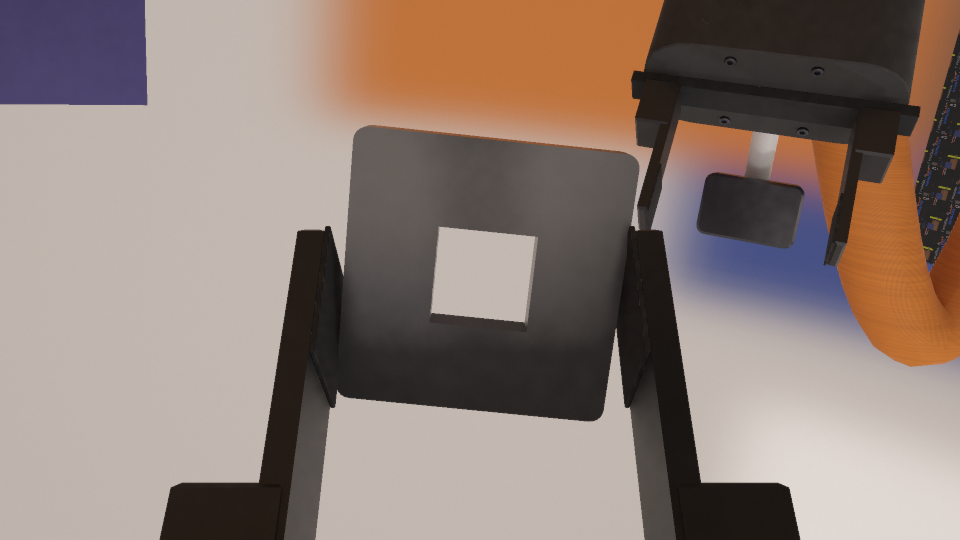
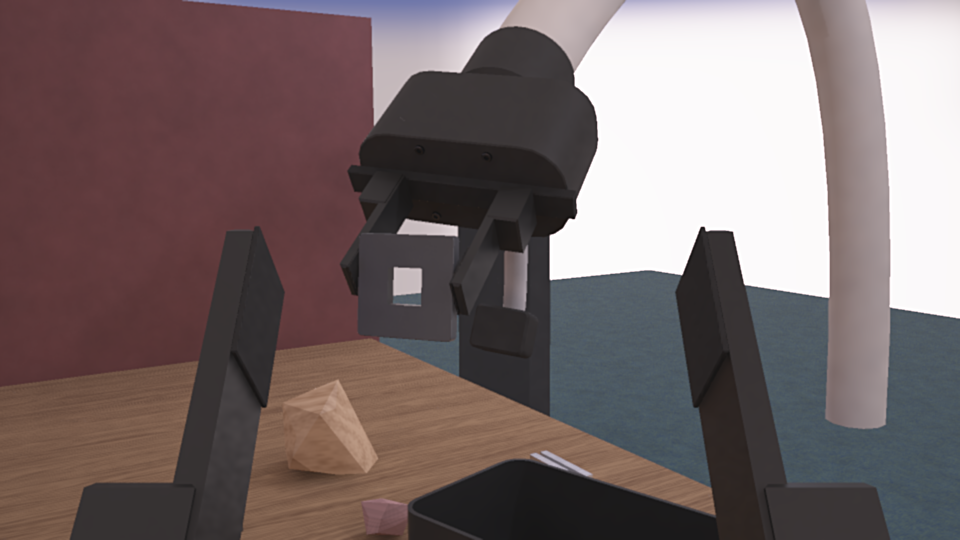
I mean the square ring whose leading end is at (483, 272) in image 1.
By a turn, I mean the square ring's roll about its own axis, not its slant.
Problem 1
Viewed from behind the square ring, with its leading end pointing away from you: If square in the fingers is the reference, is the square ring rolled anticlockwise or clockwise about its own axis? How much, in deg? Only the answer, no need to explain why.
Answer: 6° clockwise
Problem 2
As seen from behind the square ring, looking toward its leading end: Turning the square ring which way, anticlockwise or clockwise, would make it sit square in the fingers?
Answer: anticlockwise
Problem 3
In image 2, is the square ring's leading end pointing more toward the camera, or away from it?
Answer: toward
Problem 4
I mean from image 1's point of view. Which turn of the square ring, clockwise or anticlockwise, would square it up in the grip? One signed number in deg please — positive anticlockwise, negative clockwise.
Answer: 6
